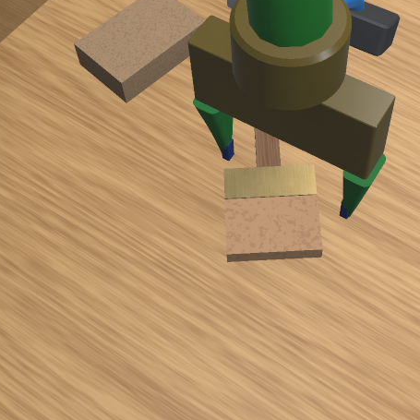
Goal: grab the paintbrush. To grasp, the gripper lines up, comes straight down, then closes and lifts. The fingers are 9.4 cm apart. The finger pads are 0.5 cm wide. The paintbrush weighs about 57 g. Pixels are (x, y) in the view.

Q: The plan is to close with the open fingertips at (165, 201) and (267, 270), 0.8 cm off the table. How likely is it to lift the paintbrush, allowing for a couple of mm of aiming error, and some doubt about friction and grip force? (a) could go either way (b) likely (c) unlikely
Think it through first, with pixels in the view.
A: Way in: clear.
The fingers overlap it by 0.4 cm from their tips.
They meet a corner or a slope.
That's too steep for friction to hold.
Answer: c
